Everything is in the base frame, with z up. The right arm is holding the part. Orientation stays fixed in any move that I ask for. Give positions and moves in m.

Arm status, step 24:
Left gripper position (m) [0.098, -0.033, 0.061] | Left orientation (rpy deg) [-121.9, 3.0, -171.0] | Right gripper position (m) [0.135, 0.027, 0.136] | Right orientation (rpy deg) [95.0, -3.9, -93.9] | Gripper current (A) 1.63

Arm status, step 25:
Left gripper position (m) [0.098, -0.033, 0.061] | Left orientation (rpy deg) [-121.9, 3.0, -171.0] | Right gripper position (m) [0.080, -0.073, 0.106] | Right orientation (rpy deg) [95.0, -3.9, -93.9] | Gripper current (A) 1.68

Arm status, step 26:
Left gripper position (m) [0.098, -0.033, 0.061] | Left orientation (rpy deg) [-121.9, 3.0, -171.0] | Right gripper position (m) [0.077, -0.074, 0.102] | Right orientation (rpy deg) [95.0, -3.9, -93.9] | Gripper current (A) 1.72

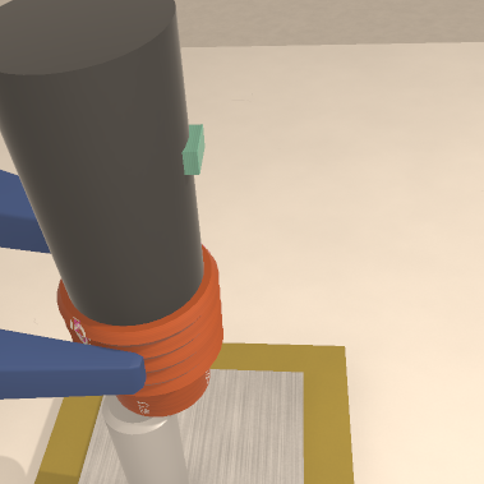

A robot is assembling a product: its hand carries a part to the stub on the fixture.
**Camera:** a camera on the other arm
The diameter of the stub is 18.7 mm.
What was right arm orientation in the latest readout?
[95.0, -3.9, -93.9]
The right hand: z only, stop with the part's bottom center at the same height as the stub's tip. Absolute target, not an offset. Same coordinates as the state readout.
[0.077, -0.074, 0.098]
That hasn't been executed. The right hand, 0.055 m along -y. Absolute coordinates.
[0.077, -0.129, 0.102]
